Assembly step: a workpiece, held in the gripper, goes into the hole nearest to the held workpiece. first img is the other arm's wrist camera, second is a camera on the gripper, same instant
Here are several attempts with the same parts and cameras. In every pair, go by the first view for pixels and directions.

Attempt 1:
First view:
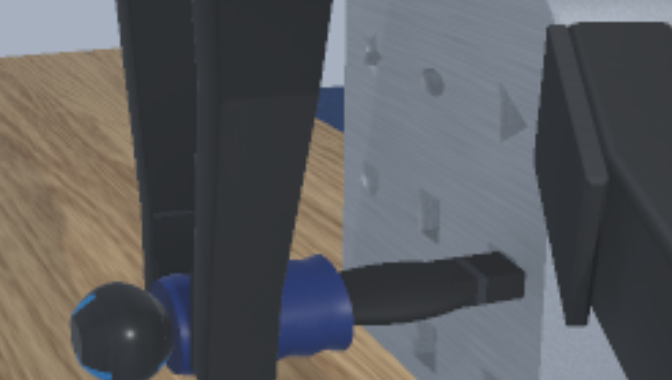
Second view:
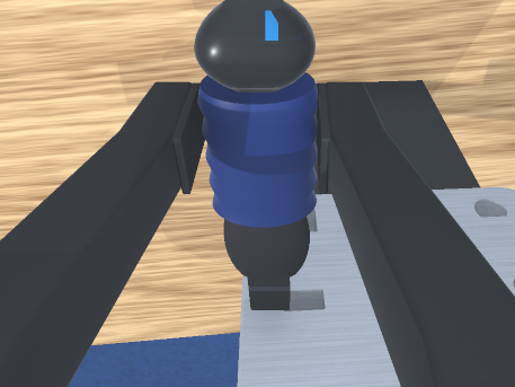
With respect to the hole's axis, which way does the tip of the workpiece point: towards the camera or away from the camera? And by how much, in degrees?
0°
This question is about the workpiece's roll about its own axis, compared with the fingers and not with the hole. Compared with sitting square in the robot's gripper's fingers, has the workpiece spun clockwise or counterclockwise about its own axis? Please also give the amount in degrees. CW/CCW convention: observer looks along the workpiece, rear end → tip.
0°
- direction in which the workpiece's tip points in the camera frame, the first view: [0.92, -0.09, 0.38]

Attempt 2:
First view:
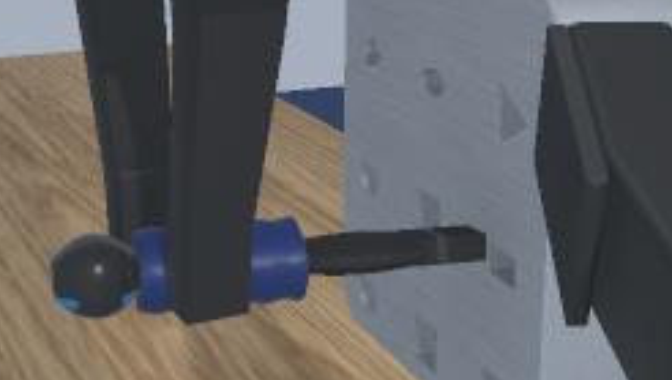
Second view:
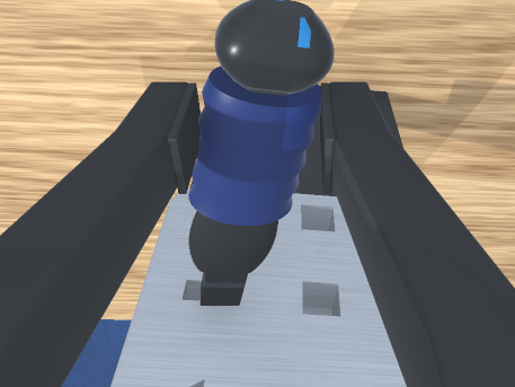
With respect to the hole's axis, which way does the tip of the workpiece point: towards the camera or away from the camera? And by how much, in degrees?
6° towards
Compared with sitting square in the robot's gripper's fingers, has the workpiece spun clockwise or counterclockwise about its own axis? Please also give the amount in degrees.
9° counterclockwise
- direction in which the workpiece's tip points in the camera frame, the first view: [0.96, -0.06, 0.27]

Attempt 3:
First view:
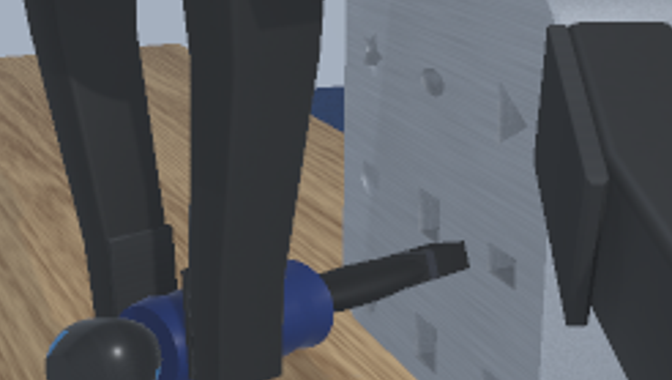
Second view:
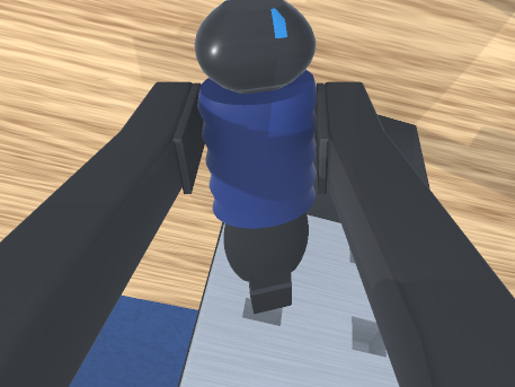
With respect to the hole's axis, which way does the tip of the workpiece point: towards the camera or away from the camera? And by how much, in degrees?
15° away
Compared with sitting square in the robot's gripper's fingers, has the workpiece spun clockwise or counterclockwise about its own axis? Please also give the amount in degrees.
15° counterclockwise
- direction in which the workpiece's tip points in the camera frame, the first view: [0.78, -0.17, 0.61]

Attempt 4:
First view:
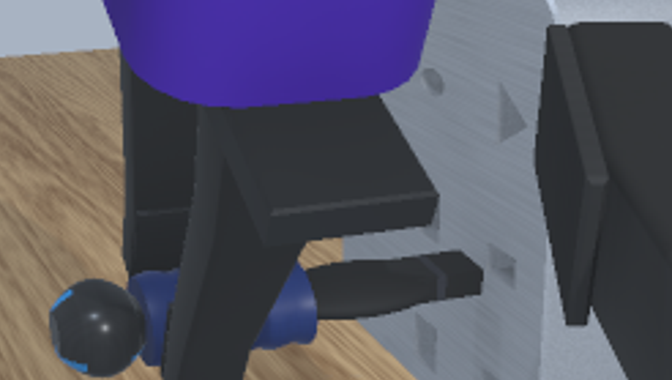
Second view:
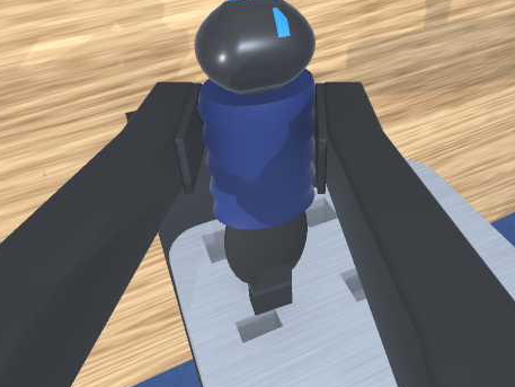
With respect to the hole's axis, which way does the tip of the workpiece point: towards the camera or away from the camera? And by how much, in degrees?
0°
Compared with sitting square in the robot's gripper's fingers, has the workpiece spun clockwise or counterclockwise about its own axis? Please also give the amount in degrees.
21° counterclockwise
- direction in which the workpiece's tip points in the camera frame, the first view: [0.92, -0.09, 0.38]

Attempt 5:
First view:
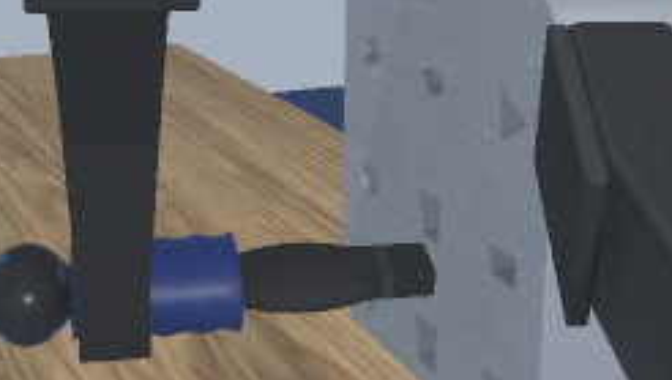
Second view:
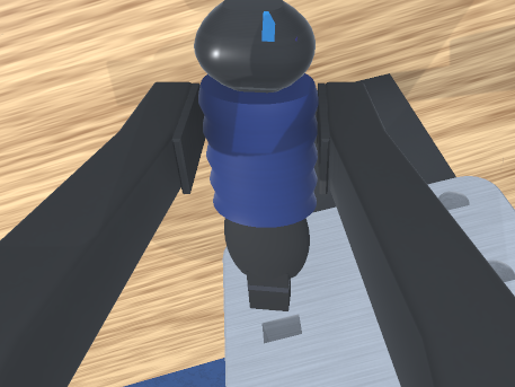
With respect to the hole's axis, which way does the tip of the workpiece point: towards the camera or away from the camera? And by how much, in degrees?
9° towards
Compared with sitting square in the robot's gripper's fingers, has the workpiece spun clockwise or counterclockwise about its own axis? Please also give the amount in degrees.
5° clockwise
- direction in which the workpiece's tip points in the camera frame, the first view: [0.98, -0.04, 0.21]
